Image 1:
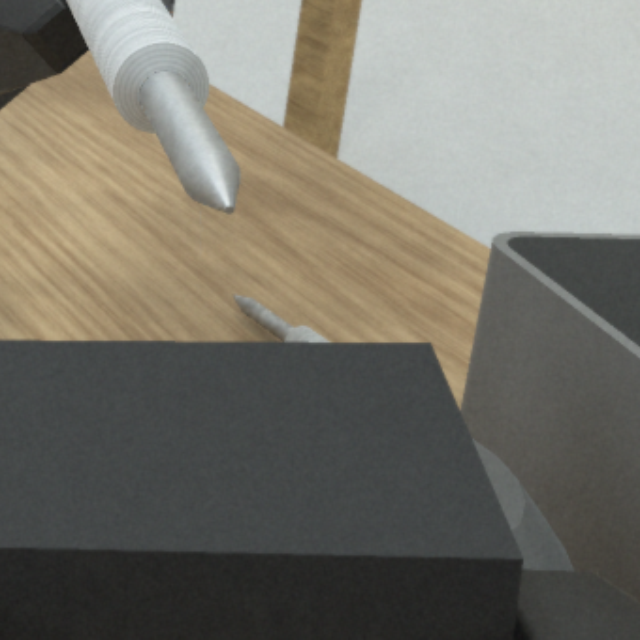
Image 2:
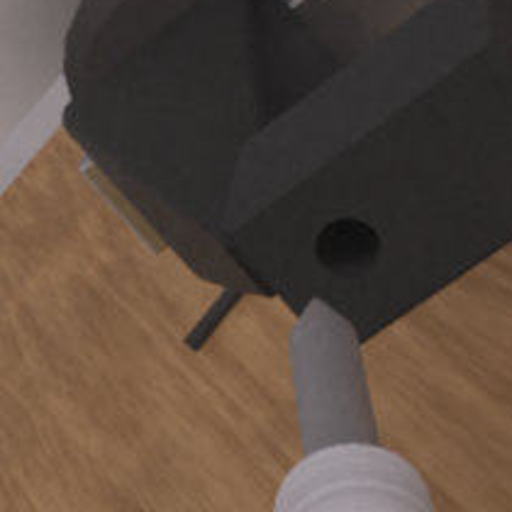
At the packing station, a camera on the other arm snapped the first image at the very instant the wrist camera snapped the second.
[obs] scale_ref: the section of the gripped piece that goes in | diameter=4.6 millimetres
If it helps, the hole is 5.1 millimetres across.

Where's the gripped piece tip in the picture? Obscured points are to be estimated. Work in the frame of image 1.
(229, 209)

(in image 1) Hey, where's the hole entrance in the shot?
(302, 435)

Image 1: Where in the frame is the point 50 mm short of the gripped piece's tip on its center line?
(128, 30)

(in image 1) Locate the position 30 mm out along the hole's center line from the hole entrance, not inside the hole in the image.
(245, 223)

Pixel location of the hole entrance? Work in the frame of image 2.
(348, 248)

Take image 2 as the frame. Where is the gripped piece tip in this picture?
(315, 302)

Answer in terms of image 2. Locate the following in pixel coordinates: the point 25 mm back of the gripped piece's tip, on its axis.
(345, 470)

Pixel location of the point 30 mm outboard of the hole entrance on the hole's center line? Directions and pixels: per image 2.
(330, 414)

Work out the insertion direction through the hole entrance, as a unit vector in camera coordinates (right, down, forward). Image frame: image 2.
[0.26, -0.35, 0.90]

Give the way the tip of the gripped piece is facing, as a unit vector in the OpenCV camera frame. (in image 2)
[0.14, -0.35, 0.92]

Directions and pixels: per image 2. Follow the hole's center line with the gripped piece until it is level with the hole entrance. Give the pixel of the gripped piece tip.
(331, 188)

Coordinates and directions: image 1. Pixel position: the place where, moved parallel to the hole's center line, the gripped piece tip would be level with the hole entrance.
(270, 370)

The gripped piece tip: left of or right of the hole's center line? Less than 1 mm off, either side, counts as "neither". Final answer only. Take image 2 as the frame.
Left

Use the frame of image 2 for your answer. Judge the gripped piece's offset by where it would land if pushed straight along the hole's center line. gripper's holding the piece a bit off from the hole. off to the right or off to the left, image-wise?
to the left

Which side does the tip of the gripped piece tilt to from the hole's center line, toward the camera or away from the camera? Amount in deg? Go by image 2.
Away, 1°

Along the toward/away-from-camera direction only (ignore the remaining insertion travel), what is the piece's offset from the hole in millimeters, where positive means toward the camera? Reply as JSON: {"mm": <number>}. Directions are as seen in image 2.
{"mm": 4.9}

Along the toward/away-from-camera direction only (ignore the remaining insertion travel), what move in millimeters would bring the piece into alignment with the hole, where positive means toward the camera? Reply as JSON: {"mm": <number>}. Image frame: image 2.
{"mm": -4.9}

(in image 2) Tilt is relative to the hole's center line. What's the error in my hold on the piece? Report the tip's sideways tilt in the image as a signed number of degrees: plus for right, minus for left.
-7°

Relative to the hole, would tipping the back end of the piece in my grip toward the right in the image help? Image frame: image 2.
No

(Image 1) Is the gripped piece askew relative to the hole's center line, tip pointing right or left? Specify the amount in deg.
Right, 6°
